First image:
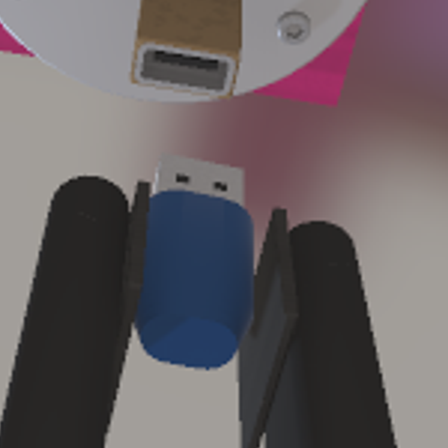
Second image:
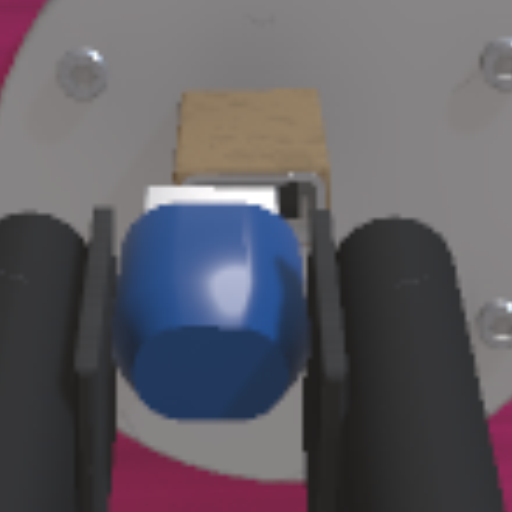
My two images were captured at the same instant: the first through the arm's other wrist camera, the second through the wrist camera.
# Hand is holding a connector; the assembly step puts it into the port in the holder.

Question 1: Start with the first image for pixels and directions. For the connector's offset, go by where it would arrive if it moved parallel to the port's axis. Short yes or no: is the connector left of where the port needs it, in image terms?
No

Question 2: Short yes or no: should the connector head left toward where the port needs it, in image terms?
Yes

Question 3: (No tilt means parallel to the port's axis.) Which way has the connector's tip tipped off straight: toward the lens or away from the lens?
Away from the lens, by 2°.

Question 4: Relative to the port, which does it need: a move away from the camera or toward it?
toward

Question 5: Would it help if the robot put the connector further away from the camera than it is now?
No

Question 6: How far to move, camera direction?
6 mm toward the camera.
